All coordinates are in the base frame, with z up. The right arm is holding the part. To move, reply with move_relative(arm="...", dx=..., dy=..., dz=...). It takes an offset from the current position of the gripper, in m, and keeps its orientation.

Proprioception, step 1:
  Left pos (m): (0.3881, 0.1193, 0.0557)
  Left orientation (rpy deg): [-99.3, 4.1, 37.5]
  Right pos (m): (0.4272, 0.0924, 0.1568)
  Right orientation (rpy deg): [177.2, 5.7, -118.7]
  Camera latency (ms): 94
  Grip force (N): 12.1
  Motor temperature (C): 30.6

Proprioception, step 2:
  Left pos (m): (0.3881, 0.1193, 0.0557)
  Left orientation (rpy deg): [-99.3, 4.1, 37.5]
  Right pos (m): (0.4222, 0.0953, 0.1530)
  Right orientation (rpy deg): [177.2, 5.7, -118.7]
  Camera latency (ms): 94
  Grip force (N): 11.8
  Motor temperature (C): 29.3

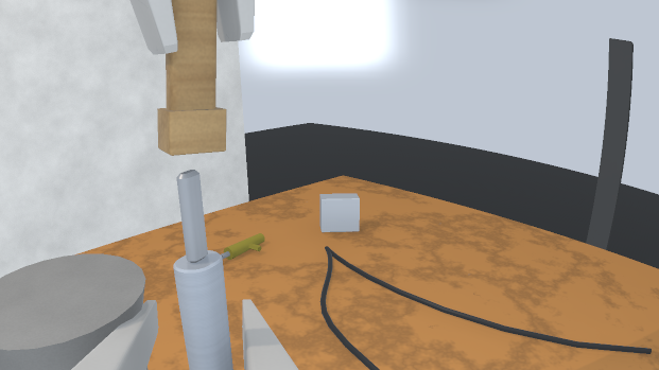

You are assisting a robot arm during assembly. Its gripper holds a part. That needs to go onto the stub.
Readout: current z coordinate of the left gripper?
0.0557

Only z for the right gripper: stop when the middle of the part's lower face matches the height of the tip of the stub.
move_relative(arm="right", dx=0.0000, dy=0.0000, dz=-0.0055)

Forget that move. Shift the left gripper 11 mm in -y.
move_relative(arm="left", dx=0.0000, dy=-0.0110, dz=0.0000)

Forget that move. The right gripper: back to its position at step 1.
move_relative(arm="right", dx=0.0050, dy=-0.0029, dz=0.0038)
